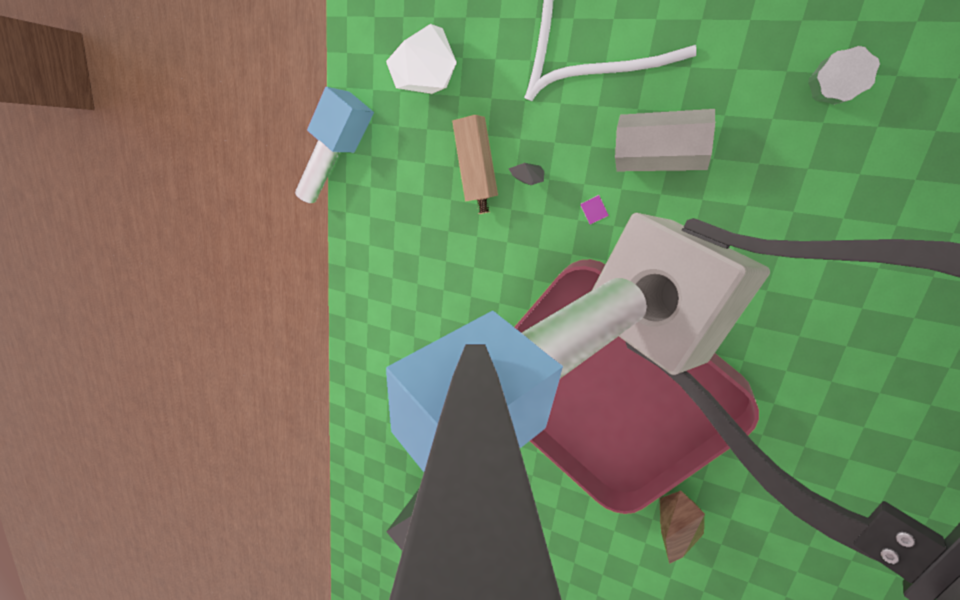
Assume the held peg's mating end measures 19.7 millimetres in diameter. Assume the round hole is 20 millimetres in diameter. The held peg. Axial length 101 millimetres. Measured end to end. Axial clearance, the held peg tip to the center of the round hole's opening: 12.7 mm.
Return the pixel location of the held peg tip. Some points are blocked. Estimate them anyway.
(625, 300)
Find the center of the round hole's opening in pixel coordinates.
(652, 297)
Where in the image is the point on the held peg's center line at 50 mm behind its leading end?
(541, 355)
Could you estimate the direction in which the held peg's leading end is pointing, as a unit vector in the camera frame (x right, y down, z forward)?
[0.75, -0.37, 0.54]
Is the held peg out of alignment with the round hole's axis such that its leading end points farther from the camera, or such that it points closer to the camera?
closer
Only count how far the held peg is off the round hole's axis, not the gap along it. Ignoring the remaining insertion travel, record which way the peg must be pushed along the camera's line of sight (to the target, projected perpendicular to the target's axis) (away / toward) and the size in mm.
Toward, 5.5 mm
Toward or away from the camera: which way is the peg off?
Away from the camera
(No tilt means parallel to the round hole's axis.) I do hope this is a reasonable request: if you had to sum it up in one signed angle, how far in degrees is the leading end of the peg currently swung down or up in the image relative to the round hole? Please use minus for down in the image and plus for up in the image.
+19°
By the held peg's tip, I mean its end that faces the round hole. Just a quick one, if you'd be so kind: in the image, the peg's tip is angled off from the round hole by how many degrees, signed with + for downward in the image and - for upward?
-19°
